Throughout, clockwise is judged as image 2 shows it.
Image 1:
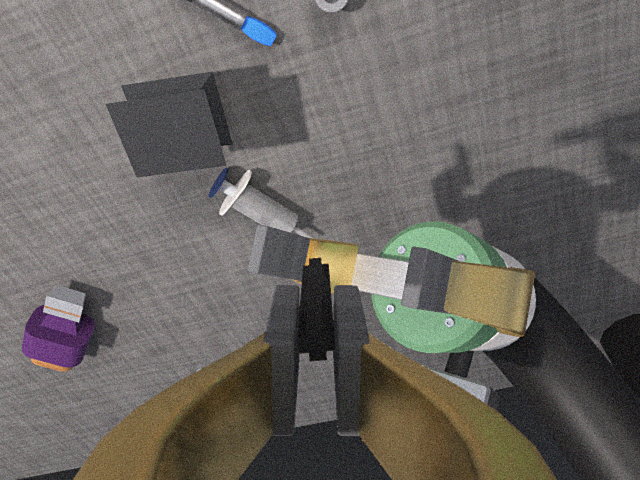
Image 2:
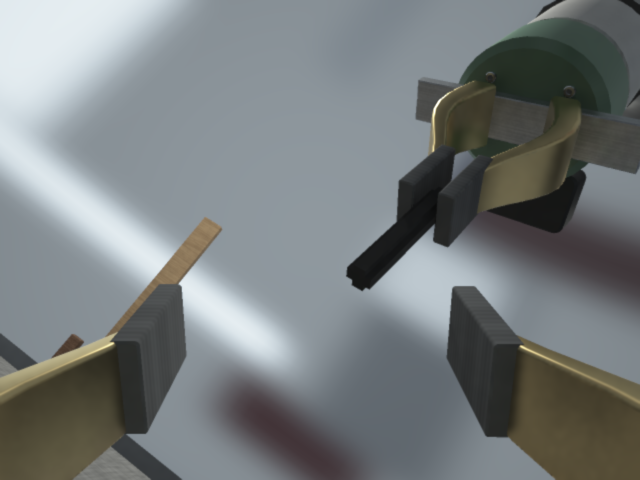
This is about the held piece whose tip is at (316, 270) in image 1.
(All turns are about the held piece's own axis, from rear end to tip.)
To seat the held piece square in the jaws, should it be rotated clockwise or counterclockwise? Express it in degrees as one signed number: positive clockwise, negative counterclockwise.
-6
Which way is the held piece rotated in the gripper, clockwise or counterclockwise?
Clockwise
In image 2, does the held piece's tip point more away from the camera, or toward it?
Toward
